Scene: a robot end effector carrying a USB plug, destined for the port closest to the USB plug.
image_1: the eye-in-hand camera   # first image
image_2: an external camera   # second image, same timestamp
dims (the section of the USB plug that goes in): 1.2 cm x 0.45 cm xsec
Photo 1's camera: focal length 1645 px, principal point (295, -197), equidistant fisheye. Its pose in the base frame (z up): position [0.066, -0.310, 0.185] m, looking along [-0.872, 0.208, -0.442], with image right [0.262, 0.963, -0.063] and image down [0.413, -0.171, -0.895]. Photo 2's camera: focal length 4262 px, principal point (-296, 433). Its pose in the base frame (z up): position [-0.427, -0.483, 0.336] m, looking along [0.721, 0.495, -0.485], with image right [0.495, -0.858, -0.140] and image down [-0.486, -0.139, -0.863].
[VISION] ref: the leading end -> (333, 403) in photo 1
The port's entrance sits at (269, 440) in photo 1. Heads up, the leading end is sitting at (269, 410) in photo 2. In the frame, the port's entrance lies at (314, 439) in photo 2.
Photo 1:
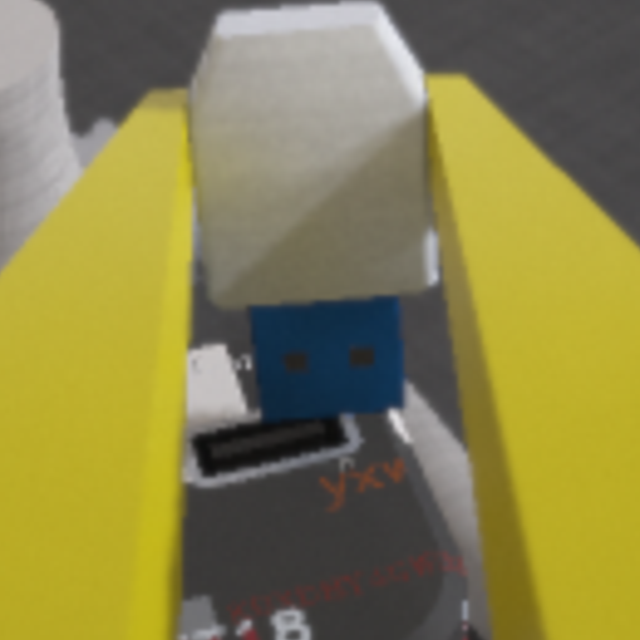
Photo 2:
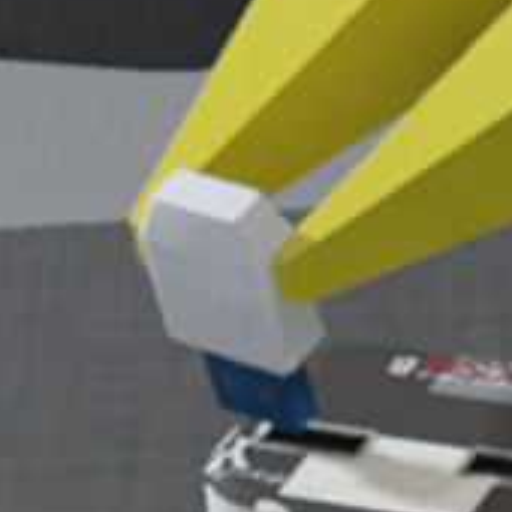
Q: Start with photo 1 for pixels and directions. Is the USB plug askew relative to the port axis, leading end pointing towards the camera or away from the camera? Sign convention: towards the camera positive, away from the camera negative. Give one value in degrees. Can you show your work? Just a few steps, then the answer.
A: If it were straight, the USB plug would be seen about 43° from end-on
It's seen about 58° from end-on
Its tail end leans 58 - 43 = 15° away from the camera, so its leading end points towards the camera
=> 15
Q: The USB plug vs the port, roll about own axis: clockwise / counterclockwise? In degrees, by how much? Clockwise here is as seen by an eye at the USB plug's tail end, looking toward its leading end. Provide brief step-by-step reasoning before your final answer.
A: Across its leading end, its midline runs from (261, 409) to (406, 397)
Matched to the port, that would run from (263, 418) to (402, 388)
So it's rolled about 14° clockwise
=> clockwise, 14 degrees
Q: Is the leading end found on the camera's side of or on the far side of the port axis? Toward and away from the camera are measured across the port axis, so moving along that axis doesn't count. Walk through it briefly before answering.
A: Photo 1: leading end at (333, 403), port at (269, 440)
Photo 2: leading end at (269, 410), port at (314, 439)
Let g be the gap along the axis, d the offset away from photo 1's camera, and s the offset to the right in photo 1
s ≈ 5.6 mm
In photo 1 it looks 2.5 mm out along the axis: 0.67 g + 0.75 d - 0.02 s = 2.5
In photo 2 it looks 3.9 mm out along the axis: 0.87 g - 0.4 d + 0.3 s = 3.9
Solving: g = 2.9 mm, d = 0.9 mm
=> far side
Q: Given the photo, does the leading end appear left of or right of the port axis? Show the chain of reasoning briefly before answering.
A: Leading end at (333, 403), port at (269, 440)
Gap along the axis ≈ 2.9 mm
Pushed straight in, it lands at (335, 426)
Its miss has a component of 67.2 px right
Scale that way ≈ 11.96 px/mm
Offset = 67.2 / 11.96 = 5.6 mm
=> right
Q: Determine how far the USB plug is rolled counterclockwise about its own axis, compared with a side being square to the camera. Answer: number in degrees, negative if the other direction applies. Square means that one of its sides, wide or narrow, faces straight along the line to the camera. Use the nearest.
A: -1
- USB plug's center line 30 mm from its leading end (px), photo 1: (302, 70)
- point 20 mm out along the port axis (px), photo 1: (250, 268)
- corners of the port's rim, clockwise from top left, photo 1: (188, 435), (333, 402), (351, 444), (202, 480)
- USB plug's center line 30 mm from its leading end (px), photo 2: (213, 222)
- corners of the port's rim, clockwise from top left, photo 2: (273, 421), (372, 436), (355, 457), (256, 442)
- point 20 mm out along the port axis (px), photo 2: (302, 291)
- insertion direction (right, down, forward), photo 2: [0.14, 0.86, 0.49]
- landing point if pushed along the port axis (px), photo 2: (271, 431)
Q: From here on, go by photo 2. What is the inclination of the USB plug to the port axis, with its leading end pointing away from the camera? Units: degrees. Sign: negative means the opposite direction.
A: 12
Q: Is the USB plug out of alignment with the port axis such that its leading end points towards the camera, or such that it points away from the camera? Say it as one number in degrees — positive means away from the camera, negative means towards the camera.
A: 12
